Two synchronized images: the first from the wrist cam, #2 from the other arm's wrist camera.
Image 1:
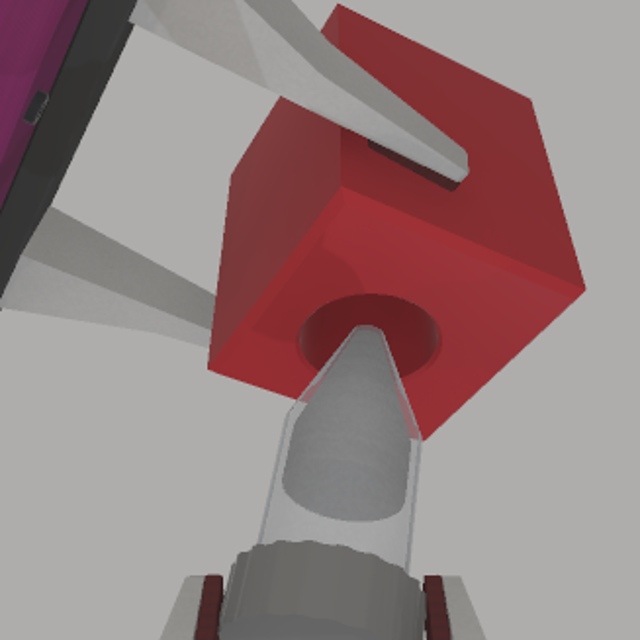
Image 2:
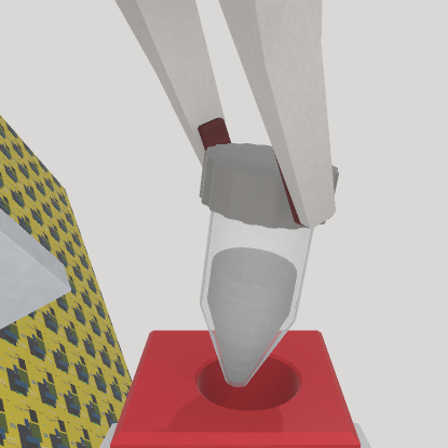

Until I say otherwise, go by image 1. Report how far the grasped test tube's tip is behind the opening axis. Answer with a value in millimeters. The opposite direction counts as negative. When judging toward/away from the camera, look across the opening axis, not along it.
-3.3

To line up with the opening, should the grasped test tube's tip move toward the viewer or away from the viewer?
away

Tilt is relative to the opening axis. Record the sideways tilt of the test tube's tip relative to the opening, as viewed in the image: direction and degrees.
Right, 9.3°

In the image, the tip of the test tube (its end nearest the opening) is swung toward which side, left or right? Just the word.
right

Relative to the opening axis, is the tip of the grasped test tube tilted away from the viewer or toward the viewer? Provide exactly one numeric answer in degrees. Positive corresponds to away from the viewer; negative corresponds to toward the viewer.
-3.2

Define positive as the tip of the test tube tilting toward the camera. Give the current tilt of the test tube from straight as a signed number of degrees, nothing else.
3.2

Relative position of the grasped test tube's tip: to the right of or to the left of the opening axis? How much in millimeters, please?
0.0 mm

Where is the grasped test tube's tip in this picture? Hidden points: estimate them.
[368, 334]

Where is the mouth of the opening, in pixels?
[368, 344]

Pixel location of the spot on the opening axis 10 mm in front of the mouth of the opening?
[371, 391]

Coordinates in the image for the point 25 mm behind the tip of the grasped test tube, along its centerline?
[347, 465]

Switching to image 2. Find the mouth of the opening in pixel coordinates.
[248, 377]

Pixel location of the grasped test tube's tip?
[236, 379]

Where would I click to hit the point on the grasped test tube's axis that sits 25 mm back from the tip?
[251, 283]

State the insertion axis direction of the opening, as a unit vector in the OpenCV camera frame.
[0.00, 0.98, 0.21]

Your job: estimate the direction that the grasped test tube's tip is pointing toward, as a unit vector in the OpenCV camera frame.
[-0.13, 0.94, 0.31]

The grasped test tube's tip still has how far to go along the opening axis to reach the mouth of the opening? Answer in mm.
0.6 mm

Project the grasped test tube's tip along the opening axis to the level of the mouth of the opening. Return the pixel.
[236, 381]

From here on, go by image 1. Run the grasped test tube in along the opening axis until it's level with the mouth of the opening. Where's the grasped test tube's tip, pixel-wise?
[368, 331]

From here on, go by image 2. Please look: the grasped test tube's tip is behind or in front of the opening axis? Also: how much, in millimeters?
in front, 1.8 mm

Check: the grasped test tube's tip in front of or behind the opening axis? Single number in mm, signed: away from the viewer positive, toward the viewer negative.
-1.8
